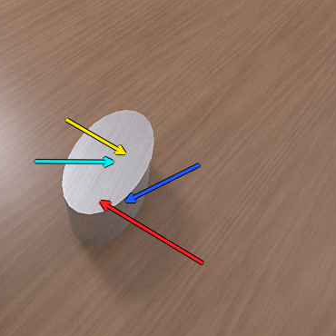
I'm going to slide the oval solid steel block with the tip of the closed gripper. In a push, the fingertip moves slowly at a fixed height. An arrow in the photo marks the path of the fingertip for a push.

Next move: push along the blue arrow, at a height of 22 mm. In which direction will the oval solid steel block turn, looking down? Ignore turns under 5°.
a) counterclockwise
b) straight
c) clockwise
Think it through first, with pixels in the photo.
The push goes from (198, 165) to (126, 200).
In the photo, it goes mostly left.
The center of mass is at (110, 175). Projected to the push's height, it's at (110, 168).
The push's line passes below the center of mass.
Pushing left, below the center of mass, turns it clockwise.
Answer: c
